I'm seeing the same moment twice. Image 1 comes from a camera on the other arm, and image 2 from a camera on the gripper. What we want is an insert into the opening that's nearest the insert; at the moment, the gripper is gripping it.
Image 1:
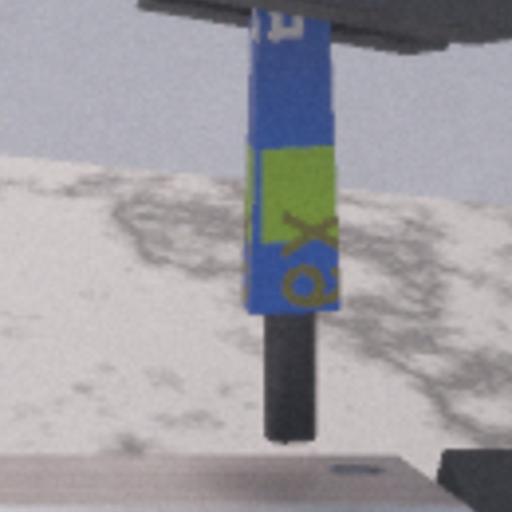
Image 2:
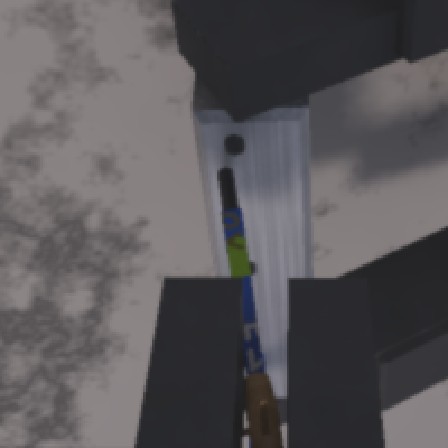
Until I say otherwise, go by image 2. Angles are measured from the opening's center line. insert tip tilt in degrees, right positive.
-9

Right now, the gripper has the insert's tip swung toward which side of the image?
Left

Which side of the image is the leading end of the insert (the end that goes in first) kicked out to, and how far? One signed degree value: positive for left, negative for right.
9°

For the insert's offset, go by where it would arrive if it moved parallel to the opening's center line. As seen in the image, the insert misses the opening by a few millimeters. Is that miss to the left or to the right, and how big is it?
To the left, 1 mm

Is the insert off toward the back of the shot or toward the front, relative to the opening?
Toward the back

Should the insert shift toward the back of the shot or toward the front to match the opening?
Toward the front

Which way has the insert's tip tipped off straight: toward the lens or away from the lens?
Toward the lens, by 2°.
